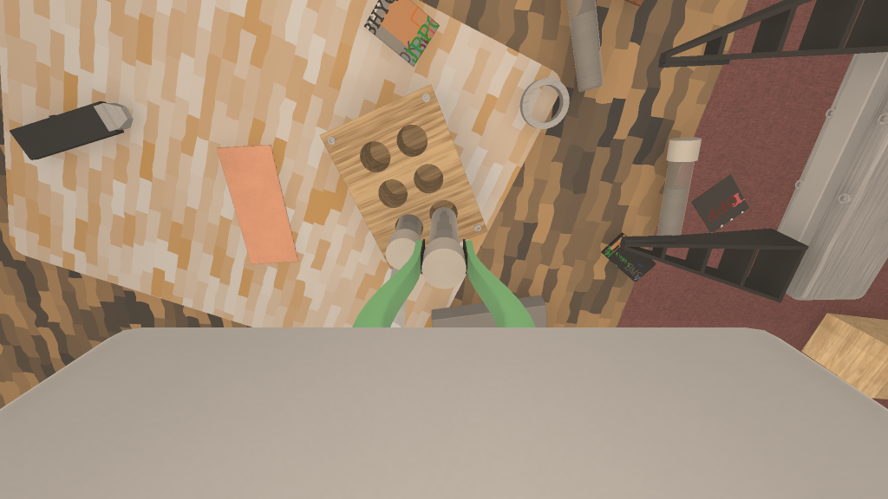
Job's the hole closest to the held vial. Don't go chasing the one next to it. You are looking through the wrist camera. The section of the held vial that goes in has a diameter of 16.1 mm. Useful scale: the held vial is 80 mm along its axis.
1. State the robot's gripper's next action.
Tilt the held vial's tail end 2° to the far side, pivoting on its leading end. Shift the held vial 3 mm to the near side. Then guide it straight in.
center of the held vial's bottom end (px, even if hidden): [444, 218]
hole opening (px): [443, 213]
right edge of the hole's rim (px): [457, 212]
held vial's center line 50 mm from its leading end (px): [444, 245]
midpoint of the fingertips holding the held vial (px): [443, 248]
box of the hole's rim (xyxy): [429, 200, 457, 227]
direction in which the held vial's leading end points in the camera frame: [0.00, -0.36, 0.93]
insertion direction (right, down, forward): [-0.02, -0.39, 0.92]
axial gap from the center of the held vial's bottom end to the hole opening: 2 mm
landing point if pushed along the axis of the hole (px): [443, 217]
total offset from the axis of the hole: 3 mm
